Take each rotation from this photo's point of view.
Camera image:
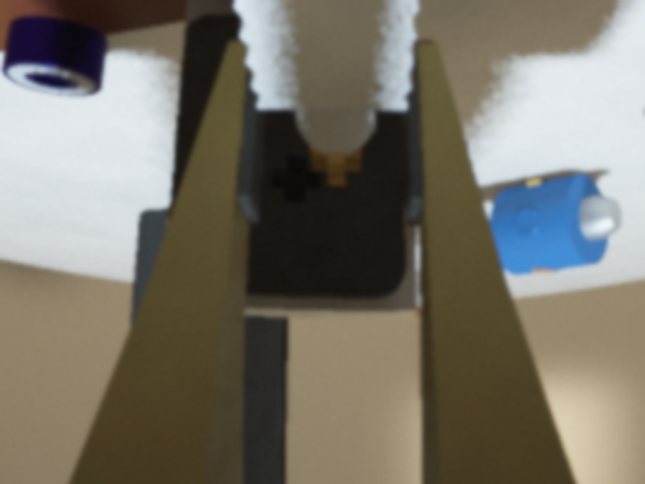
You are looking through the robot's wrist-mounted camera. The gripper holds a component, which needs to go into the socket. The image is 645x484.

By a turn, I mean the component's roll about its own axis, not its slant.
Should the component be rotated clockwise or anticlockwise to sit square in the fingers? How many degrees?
0 degrees
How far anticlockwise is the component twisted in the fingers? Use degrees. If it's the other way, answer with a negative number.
0
